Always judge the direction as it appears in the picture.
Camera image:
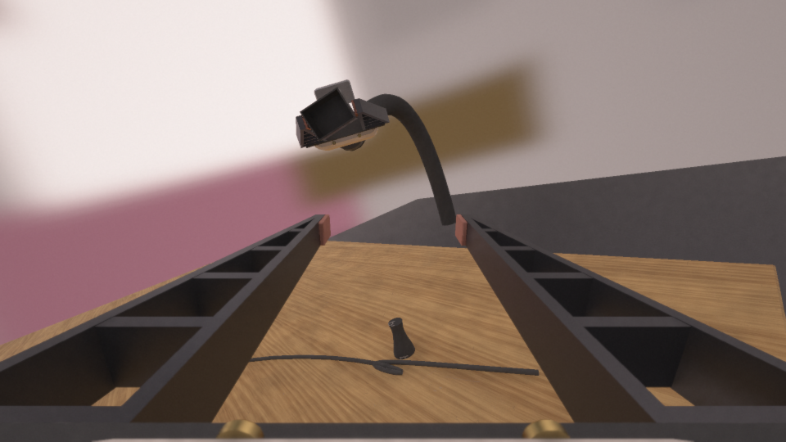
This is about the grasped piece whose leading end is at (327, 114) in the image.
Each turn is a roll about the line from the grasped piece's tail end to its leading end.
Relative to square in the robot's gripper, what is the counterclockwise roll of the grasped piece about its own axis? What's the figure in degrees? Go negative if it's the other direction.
15

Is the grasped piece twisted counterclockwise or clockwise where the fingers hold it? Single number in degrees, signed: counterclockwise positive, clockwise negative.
15
